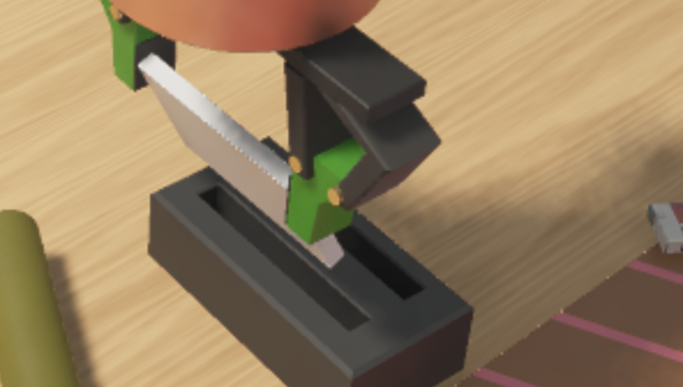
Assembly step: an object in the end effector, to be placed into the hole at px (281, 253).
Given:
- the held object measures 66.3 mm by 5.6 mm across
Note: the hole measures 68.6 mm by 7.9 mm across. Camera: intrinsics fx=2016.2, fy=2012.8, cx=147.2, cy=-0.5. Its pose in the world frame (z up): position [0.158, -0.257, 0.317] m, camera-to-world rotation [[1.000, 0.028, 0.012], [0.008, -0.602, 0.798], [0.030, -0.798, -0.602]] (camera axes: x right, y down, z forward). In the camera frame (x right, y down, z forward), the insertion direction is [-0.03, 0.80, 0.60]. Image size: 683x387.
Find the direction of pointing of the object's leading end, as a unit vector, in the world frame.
[0.36, 0.23, -0.90]
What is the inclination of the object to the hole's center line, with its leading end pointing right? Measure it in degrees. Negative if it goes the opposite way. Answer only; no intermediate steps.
19
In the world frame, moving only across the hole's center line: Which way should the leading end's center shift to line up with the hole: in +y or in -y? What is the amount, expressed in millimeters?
-y, 8.1 mm
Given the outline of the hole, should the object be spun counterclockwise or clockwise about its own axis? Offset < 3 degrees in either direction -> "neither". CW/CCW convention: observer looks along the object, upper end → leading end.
neither
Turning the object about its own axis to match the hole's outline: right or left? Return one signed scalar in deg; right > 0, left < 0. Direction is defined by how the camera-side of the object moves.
0
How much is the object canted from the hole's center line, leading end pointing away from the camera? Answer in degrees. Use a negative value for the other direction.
17
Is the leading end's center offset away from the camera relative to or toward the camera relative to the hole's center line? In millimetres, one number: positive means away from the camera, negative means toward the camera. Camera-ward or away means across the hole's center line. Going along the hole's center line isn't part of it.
7.5
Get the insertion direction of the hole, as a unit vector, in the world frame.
[0.00, 0.00, -1.00]
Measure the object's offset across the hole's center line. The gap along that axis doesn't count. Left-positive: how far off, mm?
7.0 mm
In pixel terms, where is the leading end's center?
[262, 198]
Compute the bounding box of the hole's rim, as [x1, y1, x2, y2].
[197, 182, 370, 329]
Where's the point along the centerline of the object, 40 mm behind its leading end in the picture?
[219, 123]
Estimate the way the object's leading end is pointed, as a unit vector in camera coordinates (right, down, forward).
[0.33, 0.59, 0.74]
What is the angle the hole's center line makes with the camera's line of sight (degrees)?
46 degrees
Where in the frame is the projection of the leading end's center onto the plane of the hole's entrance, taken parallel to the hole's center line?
[259, 233]
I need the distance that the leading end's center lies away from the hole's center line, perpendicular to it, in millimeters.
10.2 mm
